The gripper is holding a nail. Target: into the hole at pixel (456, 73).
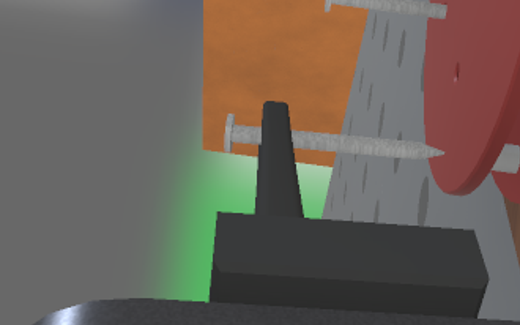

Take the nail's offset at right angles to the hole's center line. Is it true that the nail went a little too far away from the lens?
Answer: No

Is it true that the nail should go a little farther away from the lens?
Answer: Yes

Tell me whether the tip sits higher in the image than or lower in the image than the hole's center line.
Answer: lower

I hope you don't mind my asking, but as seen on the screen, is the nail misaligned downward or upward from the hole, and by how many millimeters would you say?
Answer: Downward, 14.0 mm

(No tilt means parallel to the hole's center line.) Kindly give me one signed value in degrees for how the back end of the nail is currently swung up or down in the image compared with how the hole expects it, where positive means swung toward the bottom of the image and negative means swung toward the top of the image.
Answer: +2.4°

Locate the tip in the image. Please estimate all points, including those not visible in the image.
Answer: (444, 153)

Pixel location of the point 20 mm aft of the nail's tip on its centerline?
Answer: (326, 142)

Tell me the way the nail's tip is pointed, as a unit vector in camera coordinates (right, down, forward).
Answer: [1.00, 0.09, 0.00]

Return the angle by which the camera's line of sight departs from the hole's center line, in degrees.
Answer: 79.4

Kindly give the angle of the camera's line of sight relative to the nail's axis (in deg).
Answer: 80.9

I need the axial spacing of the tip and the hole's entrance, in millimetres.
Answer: 1.9

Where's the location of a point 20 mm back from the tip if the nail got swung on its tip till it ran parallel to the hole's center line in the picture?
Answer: (326, 137)

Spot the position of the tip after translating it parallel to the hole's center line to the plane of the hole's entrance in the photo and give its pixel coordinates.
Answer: (455, 154)
